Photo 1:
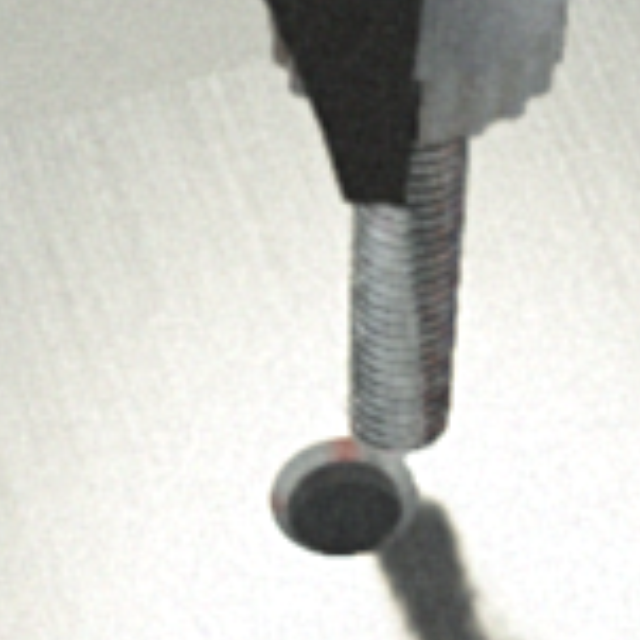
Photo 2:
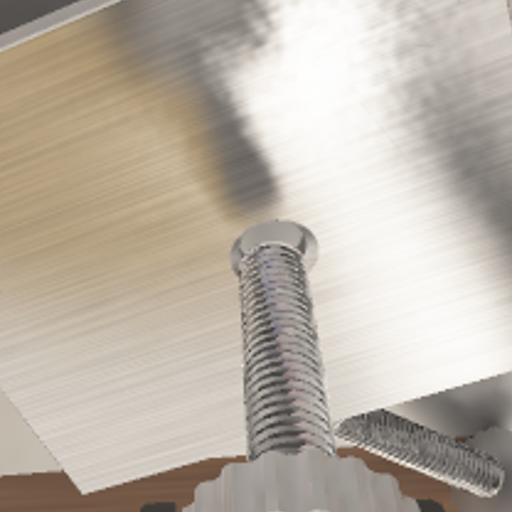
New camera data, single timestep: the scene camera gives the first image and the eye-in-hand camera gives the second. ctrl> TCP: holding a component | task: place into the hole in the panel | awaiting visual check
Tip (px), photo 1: (397, 419)
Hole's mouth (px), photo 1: (343, 496)
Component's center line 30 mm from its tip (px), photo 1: (407, 224)
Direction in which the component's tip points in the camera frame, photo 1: [-0.06, 0.67, 0.74]
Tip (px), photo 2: (272, 267)
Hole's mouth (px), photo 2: (274, 255)
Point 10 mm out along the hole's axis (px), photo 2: (282, 290)
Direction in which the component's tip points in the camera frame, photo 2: [0.09, -0.50, 0.86]
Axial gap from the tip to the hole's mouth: 11 mm
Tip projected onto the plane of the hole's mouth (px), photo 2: (263, 227)
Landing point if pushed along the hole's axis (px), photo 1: (404, 480)
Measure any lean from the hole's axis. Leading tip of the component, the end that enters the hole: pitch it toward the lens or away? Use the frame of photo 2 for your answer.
Toward the lens
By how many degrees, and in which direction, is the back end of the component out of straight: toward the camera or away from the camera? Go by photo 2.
6°, toward the camera
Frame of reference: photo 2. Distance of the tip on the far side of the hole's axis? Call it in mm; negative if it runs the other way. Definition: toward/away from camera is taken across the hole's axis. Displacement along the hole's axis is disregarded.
-7
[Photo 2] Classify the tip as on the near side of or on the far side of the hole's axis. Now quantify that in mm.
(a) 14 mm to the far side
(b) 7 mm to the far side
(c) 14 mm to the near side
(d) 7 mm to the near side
d
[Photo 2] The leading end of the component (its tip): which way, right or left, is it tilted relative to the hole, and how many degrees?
Right, 4°
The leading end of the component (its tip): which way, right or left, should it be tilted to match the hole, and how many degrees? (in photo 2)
Left, 4°
